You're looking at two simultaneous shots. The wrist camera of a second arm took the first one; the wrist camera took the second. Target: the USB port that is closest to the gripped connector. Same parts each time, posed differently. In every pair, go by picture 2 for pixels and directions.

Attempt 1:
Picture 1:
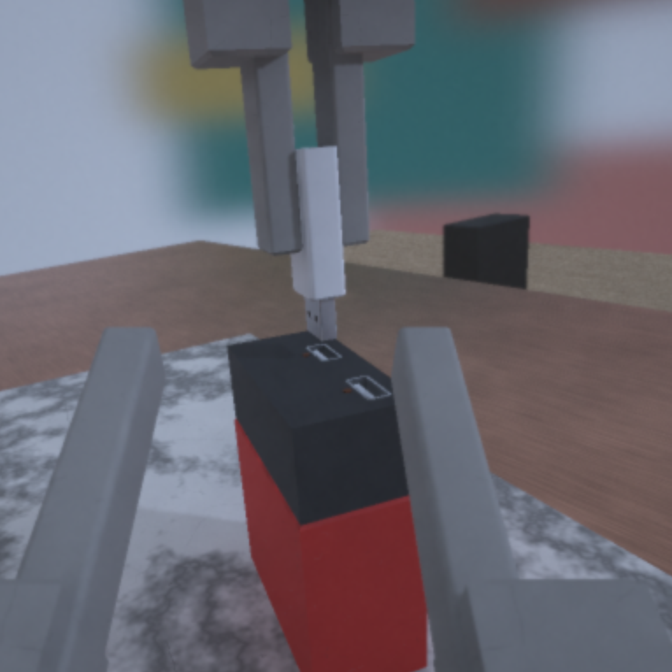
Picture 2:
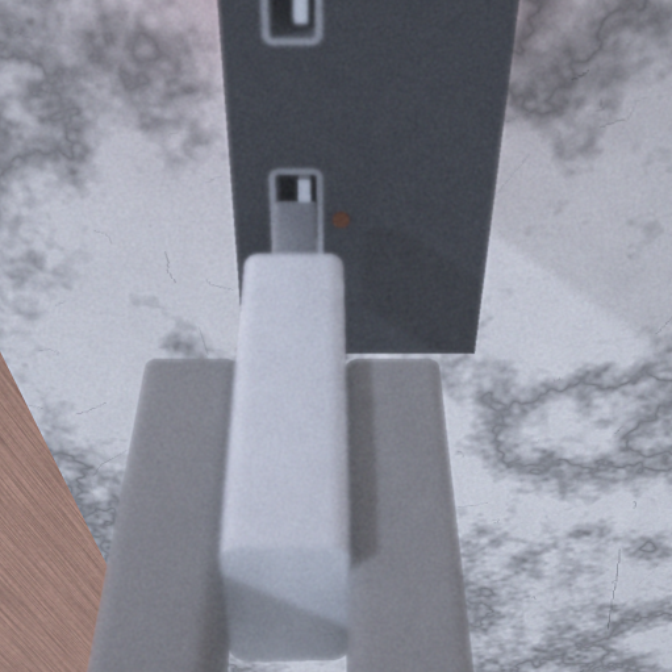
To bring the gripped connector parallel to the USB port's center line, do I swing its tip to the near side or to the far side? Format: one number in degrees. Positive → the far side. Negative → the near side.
0
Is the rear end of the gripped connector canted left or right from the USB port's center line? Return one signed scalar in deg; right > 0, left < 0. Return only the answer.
0
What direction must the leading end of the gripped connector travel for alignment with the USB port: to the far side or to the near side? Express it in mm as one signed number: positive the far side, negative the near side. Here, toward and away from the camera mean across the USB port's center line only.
0
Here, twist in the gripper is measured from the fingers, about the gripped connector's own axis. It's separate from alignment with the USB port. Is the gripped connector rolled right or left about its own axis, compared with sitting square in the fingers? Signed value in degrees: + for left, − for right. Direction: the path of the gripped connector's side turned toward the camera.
0
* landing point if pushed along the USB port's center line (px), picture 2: (298, 218)

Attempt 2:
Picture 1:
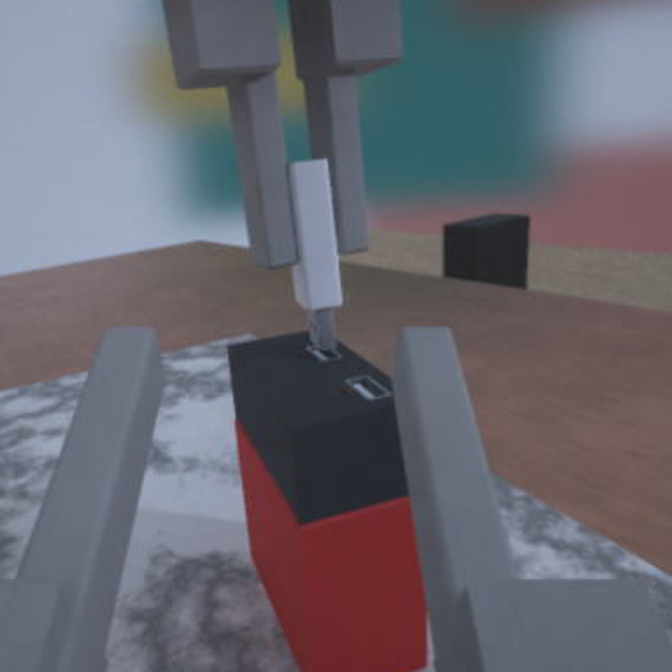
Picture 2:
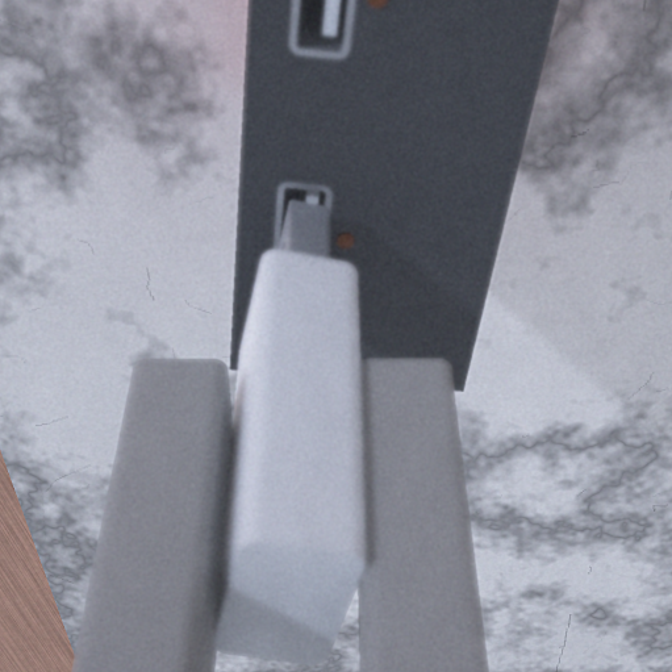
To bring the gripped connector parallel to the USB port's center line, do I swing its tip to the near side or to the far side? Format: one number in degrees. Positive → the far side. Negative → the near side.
3
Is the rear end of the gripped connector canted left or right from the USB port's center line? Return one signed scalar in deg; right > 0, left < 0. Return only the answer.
2
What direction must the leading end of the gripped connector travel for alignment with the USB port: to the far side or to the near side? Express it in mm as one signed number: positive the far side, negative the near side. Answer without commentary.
0
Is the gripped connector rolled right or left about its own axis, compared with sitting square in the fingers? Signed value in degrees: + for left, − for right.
-13
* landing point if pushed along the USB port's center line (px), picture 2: (299, 235)

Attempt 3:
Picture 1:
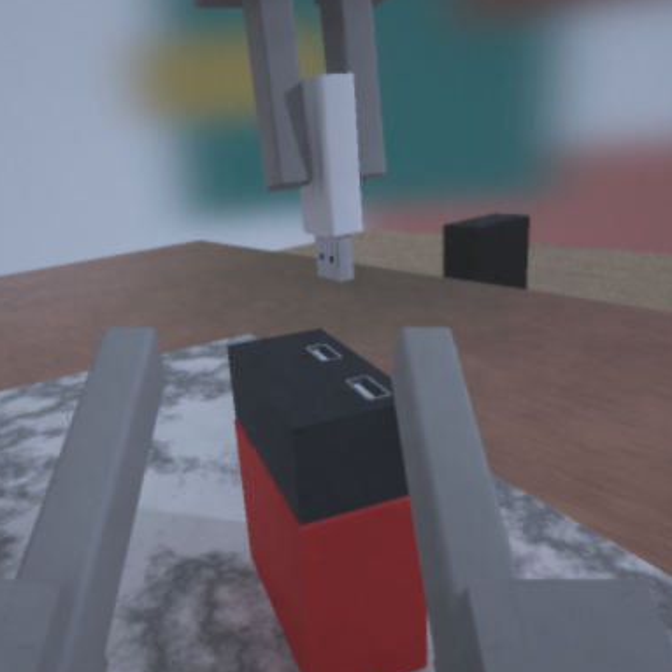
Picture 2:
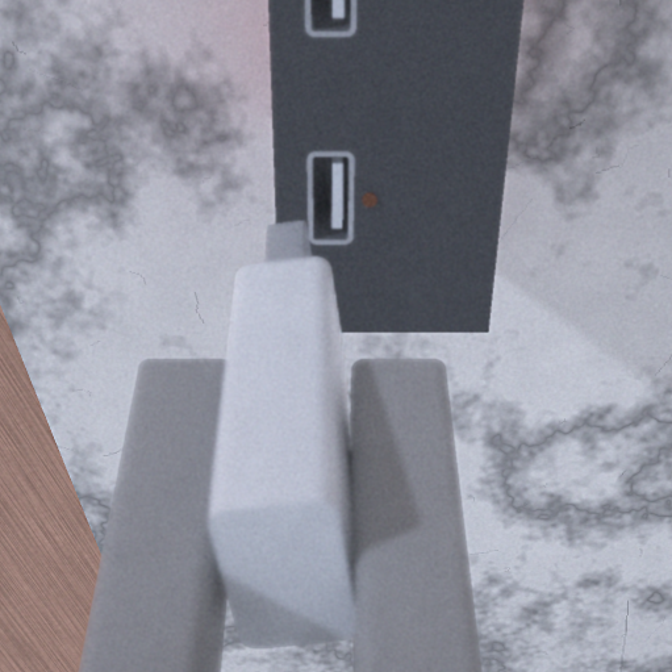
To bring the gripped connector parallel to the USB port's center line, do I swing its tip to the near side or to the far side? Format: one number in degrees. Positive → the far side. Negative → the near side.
0
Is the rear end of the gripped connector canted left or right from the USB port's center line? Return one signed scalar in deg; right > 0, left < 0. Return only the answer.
1
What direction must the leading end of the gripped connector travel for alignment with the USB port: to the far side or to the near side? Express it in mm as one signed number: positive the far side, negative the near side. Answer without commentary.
2
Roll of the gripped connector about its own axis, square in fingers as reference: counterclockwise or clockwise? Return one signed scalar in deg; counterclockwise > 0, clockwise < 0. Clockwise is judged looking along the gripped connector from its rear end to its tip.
8
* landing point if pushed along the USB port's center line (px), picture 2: (298, 187)

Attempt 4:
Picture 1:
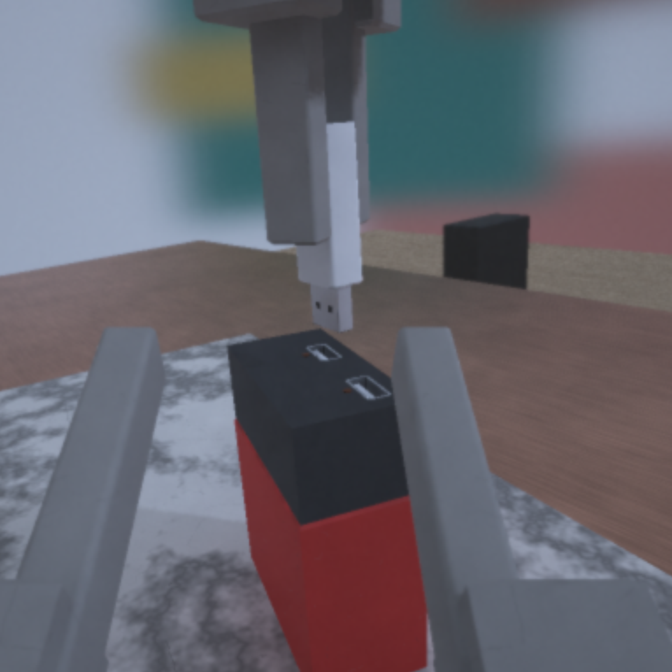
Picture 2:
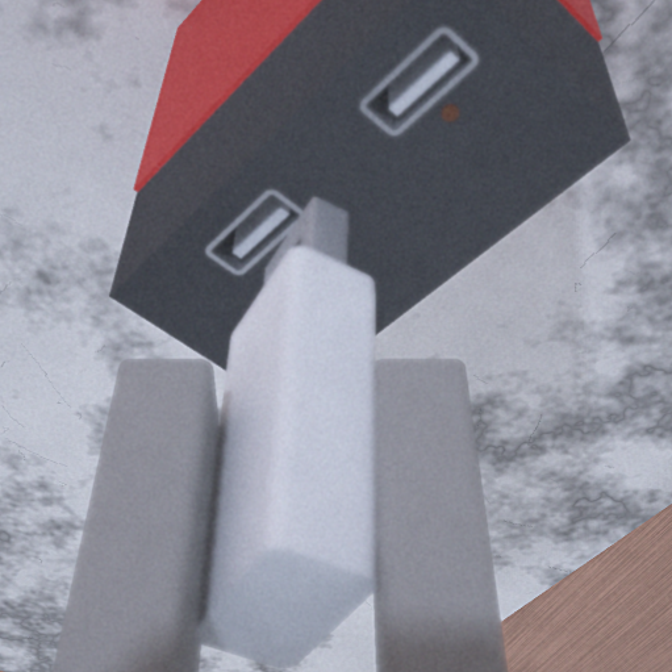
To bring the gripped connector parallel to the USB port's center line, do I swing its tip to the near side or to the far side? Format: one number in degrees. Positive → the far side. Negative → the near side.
0
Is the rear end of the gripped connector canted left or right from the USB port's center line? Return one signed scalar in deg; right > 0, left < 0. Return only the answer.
0
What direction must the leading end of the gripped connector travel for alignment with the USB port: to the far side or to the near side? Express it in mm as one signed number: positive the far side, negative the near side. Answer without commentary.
8
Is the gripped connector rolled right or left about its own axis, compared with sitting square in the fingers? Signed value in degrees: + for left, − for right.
-29
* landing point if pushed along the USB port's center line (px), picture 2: (309, 189)
